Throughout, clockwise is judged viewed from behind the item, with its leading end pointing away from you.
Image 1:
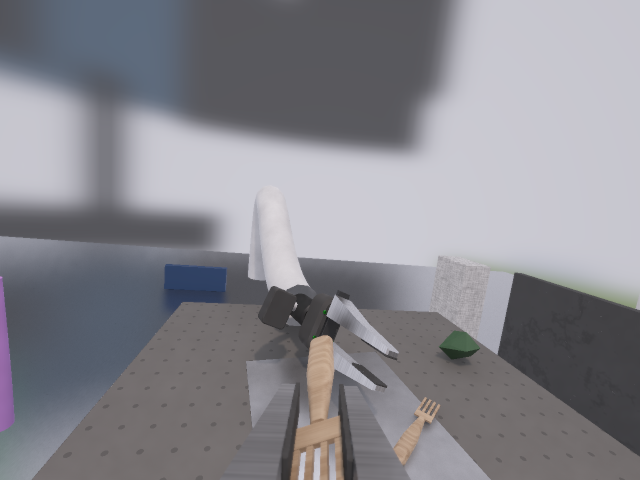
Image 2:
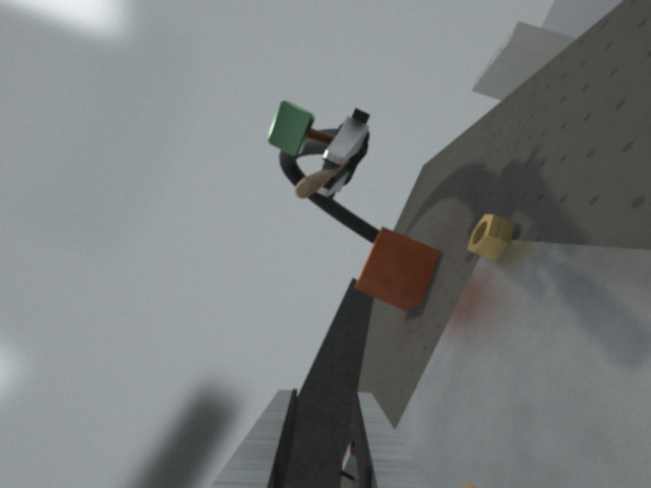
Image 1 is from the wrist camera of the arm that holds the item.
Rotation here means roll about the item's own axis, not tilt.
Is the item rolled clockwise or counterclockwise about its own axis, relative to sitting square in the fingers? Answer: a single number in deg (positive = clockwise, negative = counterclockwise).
-21.2
